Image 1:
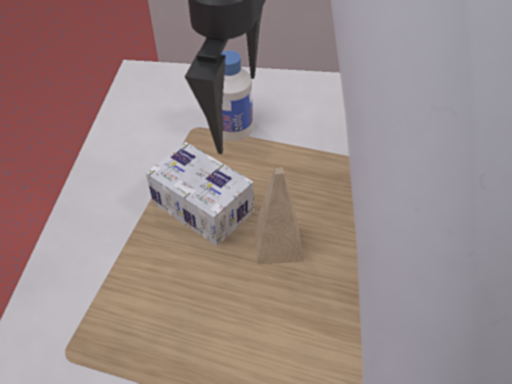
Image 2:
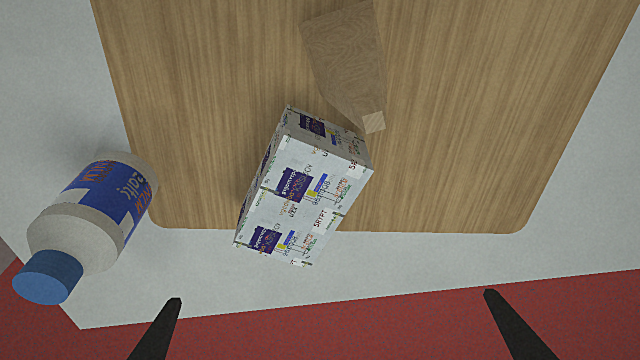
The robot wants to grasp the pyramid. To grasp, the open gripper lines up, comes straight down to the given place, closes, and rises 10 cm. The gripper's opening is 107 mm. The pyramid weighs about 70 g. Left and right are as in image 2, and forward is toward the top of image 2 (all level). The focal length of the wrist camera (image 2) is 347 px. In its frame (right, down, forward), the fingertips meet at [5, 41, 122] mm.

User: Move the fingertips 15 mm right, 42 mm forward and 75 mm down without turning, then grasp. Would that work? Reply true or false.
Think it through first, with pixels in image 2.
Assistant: Open fingertips: [240, 102] and [469, 101]
Their height above the table: 91 mm
Way in: clear.
The fingers overlap it by 27 mm from their tips.
Width at the pads: 19 mm
Once gripped, the pads press on it about 20° from head-on.
Weight: about 70 g
Center of mass: [350, 64], 2 mm horizontally from the middle of where it's gripped
The pads can hold that.
Answer: true
